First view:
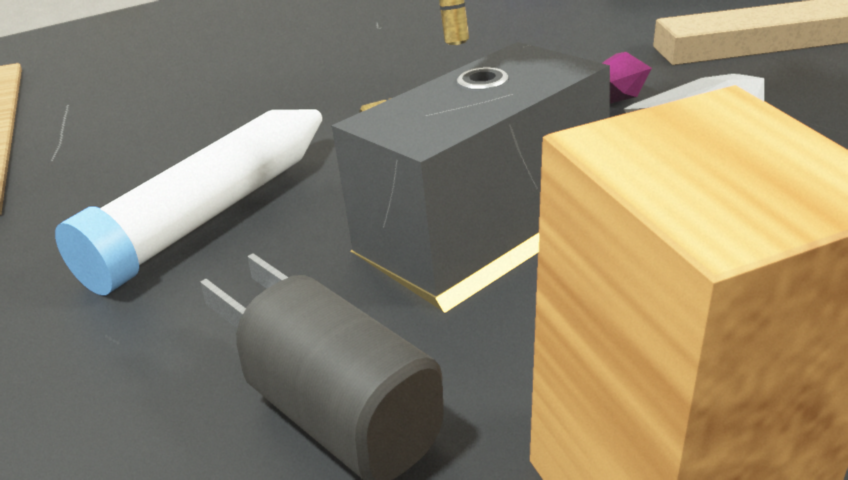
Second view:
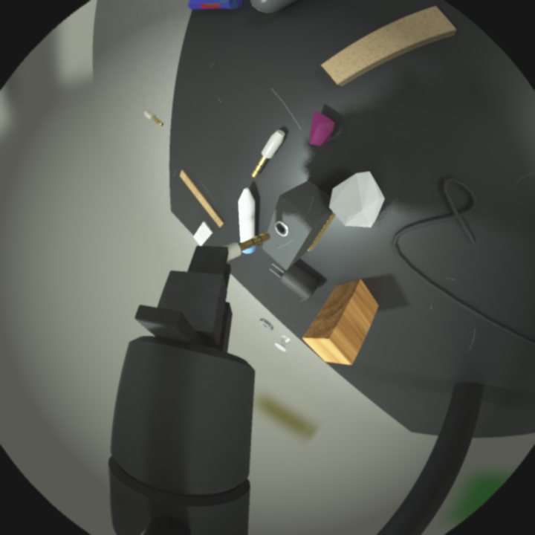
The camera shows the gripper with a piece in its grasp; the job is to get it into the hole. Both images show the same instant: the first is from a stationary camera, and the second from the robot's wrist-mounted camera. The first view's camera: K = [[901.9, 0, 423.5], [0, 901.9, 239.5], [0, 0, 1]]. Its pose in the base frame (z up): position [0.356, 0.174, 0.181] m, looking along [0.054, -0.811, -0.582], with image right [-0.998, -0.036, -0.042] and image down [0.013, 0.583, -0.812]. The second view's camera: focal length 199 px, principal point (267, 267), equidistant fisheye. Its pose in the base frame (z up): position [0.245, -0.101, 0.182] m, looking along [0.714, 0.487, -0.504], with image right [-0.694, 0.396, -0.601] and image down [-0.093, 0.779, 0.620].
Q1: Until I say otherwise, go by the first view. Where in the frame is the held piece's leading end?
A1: (457, 43)
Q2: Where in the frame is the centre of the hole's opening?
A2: (482, 76)
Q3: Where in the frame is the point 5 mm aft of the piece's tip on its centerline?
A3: (454, 23)
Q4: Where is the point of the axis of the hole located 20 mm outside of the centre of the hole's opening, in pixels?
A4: (477, 1)
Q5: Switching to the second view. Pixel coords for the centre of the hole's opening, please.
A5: (281, 229)
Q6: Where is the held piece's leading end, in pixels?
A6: (268, 235)
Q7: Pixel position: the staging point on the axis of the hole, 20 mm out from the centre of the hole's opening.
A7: (264, 241)
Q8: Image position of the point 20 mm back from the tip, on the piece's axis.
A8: (248, 244)
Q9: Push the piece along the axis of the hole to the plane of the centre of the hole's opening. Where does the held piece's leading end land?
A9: (276, 229)
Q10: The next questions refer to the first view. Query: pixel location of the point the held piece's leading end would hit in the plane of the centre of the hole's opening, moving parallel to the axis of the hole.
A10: (460, 79)
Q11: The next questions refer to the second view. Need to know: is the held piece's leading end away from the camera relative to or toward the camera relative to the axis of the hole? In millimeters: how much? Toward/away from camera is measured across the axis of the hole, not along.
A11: away, 5.6 mm
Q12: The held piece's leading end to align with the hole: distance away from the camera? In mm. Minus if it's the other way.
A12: -5.6
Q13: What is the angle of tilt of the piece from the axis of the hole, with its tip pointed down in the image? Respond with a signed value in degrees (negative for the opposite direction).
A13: 10.8
